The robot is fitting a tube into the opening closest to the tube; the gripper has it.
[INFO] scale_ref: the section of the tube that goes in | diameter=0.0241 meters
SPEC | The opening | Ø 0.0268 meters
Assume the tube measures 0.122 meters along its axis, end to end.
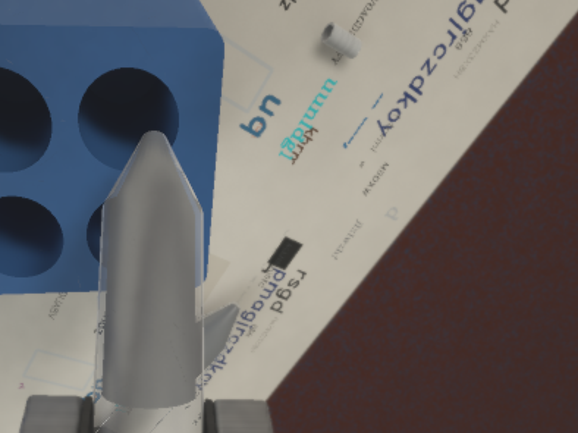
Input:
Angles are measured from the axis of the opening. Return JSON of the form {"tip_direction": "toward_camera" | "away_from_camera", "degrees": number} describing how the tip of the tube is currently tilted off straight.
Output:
{"tip_direction": "toward_camera", "degrees": 28}

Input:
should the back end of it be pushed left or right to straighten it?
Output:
right

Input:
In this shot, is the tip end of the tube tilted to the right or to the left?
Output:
It's tilted to the right.

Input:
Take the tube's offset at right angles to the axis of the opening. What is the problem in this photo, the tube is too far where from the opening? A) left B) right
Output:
B

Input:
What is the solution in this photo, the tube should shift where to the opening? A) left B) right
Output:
A
